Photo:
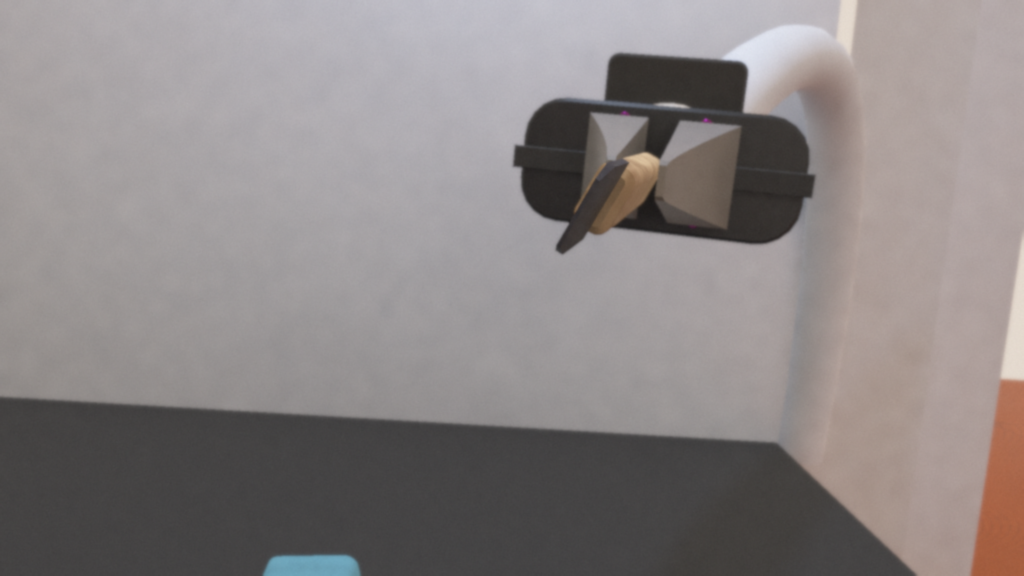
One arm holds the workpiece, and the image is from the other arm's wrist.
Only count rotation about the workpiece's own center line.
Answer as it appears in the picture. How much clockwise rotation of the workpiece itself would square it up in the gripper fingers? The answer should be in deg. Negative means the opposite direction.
-24.6

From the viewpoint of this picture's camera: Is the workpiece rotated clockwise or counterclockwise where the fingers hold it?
clockwise
